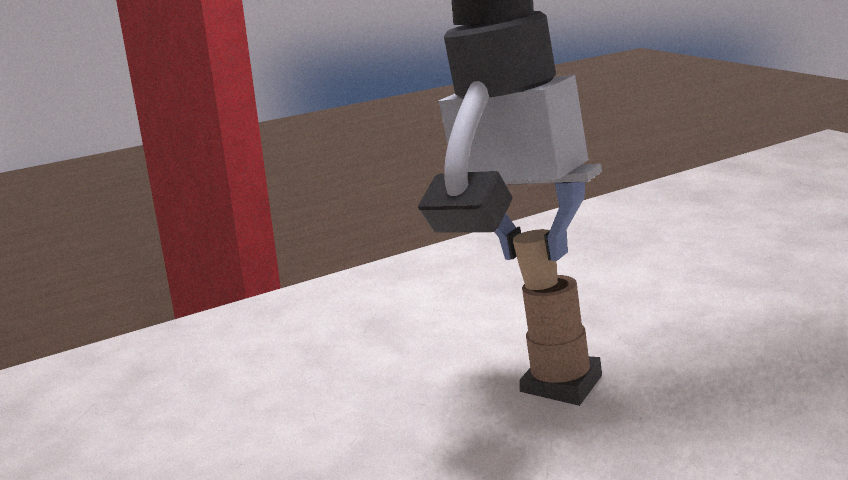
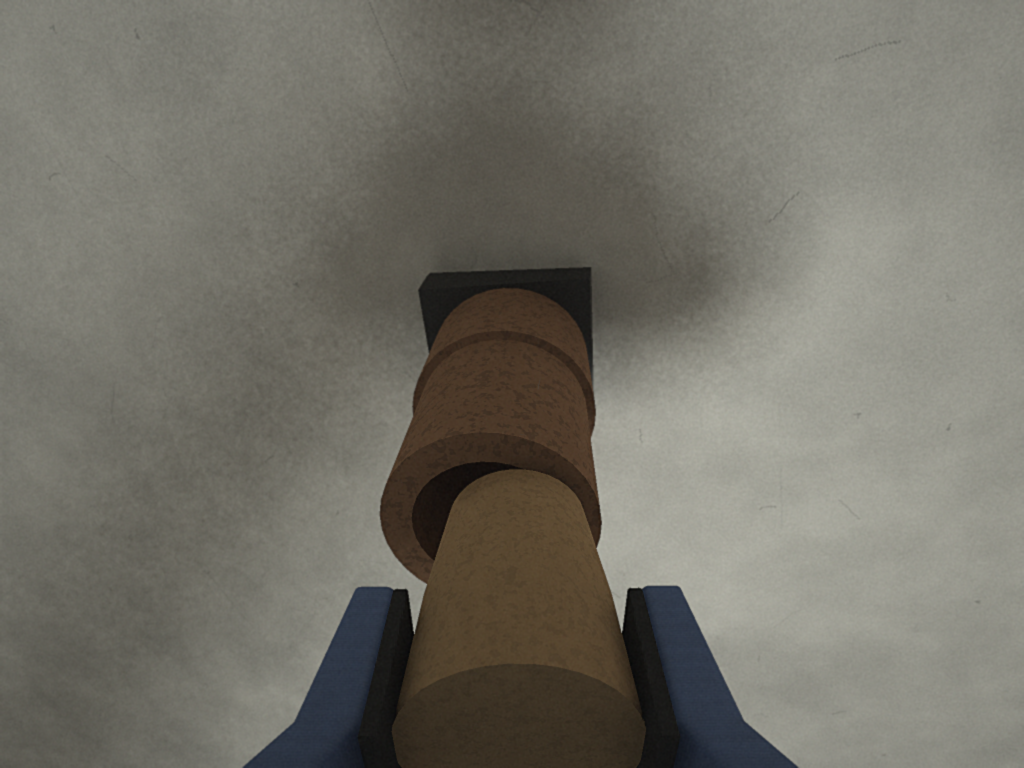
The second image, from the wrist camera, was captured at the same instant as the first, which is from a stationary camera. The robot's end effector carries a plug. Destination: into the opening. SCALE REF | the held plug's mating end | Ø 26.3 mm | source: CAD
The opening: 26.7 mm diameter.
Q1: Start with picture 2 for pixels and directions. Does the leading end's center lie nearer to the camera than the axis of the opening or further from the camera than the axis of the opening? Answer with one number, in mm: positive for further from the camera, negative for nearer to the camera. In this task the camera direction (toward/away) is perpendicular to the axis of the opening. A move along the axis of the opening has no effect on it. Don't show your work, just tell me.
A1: -2
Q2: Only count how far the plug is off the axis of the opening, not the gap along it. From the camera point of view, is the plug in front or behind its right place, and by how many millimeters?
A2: In front, 2 mm
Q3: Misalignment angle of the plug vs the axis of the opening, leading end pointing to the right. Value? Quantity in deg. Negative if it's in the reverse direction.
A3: -3
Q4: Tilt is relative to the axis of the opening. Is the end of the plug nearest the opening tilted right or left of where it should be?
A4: left
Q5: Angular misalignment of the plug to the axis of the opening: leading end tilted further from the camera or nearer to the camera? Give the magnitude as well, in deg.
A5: 0°
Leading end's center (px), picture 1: (541, 283)
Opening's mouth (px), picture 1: (549, 285)
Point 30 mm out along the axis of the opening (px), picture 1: (543, 244)
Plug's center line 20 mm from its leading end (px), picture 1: (536, 256)
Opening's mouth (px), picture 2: (489, 525)
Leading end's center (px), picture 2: (517, 524)
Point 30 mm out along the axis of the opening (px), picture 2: (468, 697)
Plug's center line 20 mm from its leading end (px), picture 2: (517, 628)
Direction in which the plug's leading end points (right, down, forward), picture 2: [0.00, -0.47, 0.88]
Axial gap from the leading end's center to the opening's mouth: 2 mm
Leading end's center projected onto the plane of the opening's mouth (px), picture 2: (517, 517)
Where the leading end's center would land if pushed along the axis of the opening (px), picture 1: (541, 285)
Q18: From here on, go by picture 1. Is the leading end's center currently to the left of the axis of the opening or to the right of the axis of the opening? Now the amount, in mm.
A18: 5 mm left
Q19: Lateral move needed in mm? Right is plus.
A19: 5 mm
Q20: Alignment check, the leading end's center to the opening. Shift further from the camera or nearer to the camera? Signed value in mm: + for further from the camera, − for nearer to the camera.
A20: -1
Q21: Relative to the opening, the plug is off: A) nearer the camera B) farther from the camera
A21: B
